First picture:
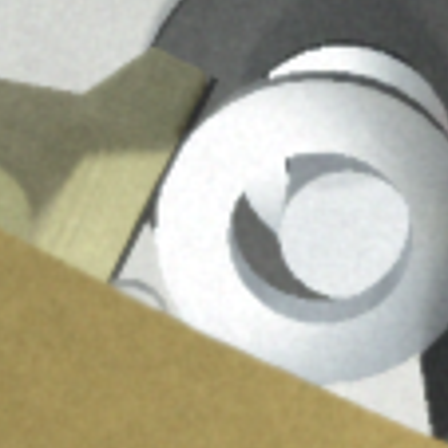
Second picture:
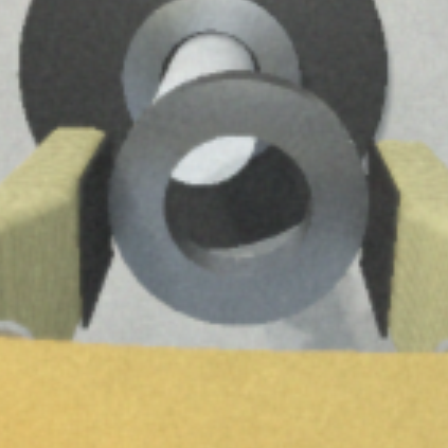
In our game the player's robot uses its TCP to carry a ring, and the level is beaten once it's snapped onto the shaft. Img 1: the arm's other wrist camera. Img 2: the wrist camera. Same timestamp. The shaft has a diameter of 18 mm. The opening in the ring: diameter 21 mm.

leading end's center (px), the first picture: (320, 219)
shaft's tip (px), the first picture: (347, 236)
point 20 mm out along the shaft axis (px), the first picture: (349, 291)
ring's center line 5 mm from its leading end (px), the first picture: (319, 233)
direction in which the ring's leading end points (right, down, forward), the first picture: [-0.05, -0.25, 0.97]
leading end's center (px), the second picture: (238, 192)
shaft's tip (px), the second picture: (200, 131)
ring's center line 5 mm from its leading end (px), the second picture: (238, 203)
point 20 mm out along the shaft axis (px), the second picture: (193, 166)
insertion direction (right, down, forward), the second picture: [-0.05, -0.25, 0.97]
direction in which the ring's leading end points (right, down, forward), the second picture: [-0.05, -0.25, 0.97]
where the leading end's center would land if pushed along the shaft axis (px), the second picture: (239, 162)
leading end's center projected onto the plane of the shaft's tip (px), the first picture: (321, 182)
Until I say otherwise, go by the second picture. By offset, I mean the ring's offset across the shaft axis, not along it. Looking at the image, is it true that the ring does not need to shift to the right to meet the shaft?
Yes
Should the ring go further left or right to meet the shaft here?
left
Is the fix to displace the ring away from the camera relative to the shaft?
No
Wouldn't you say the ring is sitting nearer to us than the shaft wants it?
No
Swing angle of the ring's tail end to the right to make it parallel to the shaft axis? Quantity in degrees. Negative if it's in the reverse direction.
0
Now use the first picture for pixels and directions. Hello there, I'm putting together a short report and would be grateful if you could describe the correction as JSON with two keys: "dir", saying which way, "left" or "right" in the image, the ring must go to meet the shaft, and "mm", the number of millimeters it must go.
{"dir": "right", "mm": 3}
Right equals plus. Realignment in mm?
3 mm
